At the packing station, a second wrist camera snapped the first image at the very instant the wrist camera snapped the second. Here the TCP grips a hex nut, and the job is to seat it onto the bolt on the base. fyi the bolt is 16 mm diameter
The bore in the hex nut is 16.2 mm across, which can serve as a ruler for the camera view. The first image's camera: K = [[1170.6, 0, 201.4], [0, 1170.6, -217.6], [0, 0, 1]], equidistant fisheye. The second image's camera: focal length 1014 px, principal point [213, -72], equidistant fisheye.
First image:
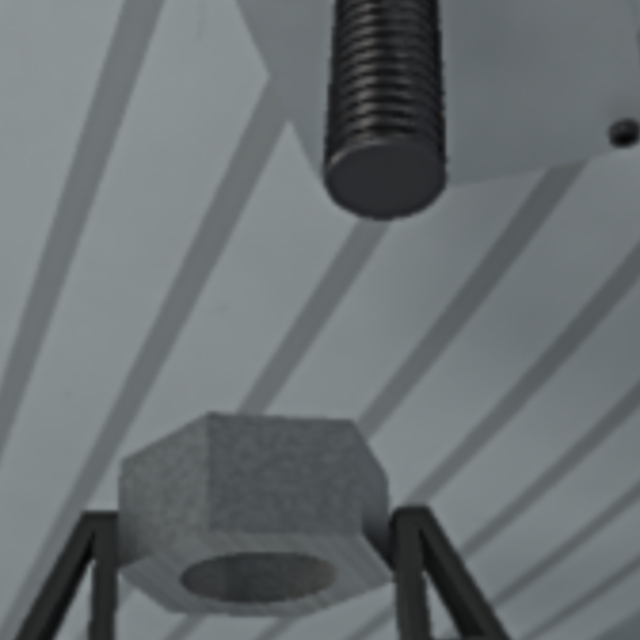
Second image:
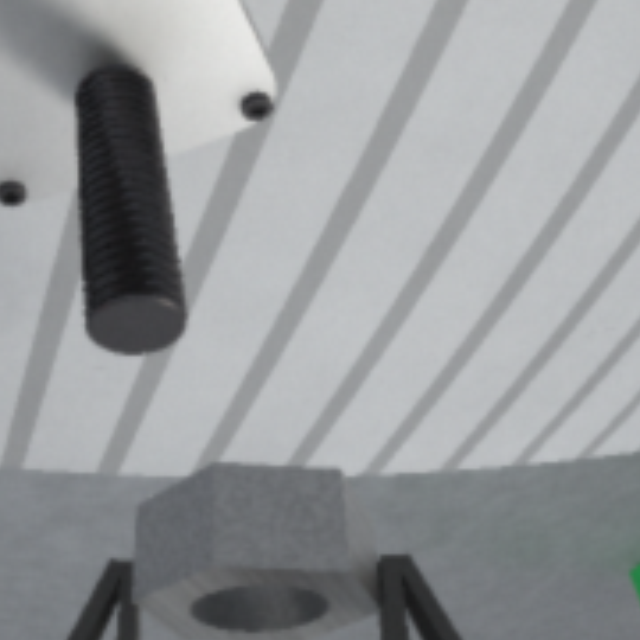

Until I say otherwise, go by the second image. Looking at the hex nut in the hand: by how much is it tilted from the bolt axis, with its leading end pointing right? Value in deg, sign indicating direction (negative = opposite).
7

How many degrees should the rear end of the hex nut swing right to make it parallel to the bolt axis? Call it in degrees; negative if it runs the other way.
7

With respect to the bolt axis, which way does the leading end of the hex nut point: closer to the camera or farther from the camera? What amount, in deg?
2 degrees farther

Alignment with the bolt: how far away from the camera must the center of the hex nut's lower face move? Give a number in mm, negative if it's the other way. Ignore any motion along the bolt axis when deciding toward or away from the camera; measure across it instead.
8.0
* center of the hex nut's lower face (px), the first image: [255, 467]
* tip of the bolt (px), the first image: [384, 183]
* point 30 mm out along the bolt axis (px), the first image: [378, 385]
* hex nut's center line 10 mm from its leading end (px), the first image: [258, 548]
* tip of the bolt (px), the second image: [137, 328]
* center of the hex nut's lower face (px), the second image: [256, 512]
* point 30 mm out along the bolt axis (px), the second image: [155, 503]
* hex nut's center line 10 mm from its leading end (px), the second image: [258, 583]
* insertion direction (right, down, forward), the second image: [-0.13, -0.53, 0.84]
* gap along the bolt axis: 36.9 mm
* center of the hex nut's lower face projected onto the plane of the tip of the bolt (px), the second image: [217, 287]
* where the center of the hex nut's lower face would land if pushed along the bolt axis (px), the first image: [284, 220]

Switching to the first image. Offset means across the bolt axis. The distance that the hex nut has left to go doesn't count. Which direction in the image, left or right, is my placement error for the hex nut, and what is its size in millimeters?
Left, 12.4 mm

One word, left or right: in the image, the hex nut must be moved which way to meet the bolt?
right
